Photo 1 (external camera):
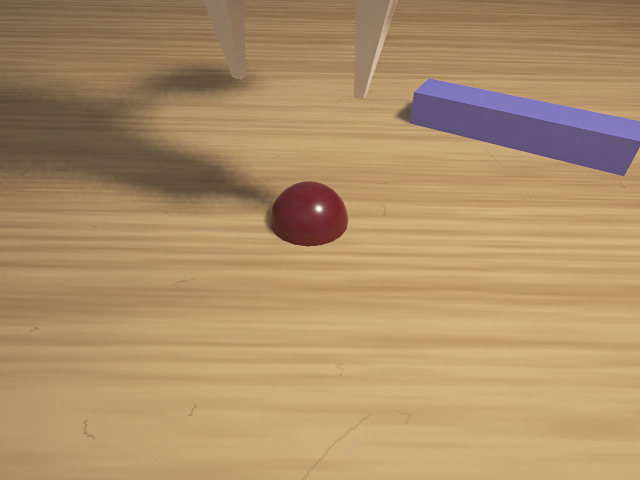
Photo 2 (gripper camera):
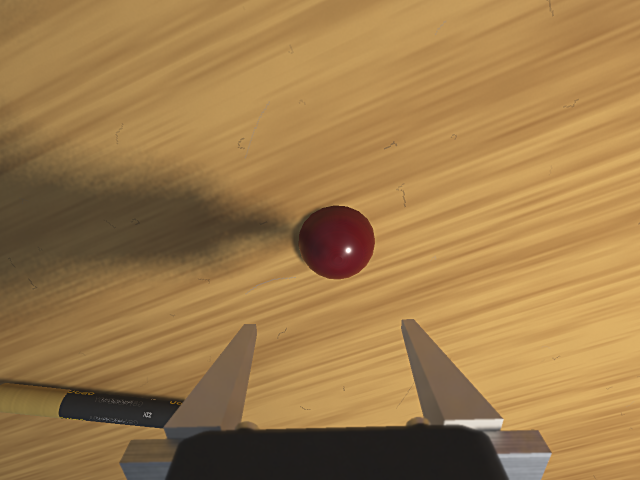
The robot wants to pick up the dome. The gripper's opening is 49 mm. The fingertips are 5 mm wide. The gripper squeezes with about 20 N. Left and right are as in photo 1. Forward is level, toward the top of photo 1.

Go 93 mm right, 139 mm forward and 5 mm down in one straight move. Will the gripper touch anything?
No.
